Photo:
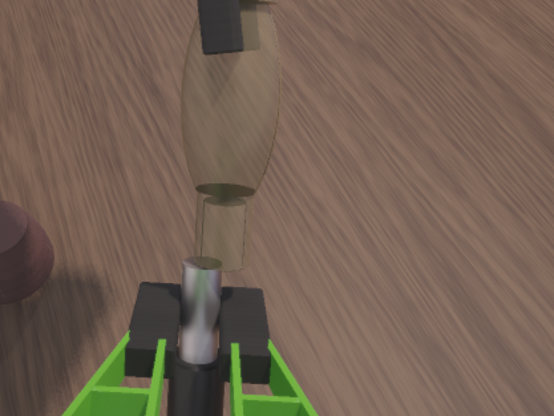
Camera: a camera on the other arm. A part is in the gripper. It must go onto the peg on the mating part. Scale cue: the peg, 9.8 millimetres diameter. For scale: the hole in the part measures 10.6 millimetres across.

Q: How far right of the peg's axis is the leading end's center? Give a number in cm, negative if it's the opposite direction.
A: 0.47

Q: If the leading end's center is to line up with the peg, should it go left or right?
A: Left

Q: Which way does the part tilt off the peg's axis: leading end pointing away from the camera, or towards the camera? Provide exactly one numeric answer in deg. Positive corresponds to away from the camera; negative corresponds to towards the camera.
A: 0

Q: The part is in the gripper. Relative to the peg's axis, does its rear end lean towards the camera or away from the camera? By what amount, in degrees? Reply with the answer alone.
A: 0°

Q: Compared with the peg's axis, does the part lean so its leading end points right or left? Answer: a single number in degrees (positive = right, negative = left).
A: 0

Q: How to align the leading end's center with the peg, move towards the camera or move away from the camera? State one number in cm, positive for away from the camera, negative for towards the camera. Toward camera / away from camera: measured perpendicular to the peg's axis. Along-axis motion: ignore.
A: -0.08

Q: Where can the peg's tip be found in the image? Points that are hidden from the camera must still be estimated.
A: [202, 262]

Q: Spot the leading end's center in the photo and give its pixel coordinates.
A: [221, 262]

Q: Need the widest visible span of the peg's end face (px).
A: 39

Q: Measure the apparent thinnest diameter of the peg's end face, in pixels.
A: 14

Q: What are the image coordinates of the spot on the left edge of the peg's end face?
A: [182, 261]

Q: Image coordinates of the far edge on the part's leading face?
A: [221, 253]

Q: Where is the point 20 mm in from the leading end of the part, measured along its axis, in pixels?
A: [226, 182]

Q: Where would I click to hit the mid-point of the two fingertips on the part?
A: [235, 52]

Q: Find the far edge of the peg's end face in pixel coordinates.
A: [203, 256]

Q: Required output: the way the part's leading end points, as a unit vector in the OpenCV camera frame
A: [-0.05, 0.99, 0.10]

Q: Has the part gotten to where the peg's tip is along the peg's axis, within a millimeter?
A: Yes

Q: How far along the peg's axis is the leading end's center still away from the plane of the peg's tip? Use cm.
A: 0.02 cm

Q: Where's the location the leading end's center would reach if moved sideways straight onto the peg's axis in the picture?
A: [202, 262]

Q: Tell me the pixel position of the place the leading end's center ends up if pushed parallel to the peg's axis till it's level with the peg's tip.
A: [221, 262]

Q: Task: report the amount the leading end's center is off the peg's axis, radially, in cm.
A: 0.48
